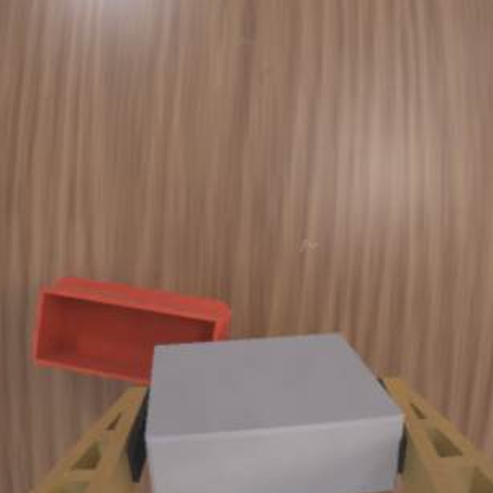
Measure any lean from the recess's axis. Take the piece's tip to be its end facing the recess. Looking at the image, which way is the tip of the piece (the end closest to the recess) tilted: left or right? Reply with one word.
left
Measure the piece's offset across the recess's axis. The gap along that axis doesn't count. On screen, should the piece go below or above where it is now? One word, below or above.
above
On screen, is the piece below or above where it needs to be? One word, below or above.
below
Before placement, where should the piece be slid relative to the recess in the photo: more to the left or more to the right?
It should be slid more to the left.
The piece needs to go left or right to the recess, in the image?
Left
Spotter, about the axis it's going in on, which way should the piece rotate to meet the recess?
Clockwise
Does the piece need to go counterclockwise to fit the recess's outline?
No
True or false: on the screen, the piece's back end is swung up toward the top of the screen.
False
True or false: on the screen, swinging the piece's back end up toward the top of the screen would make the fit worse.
False
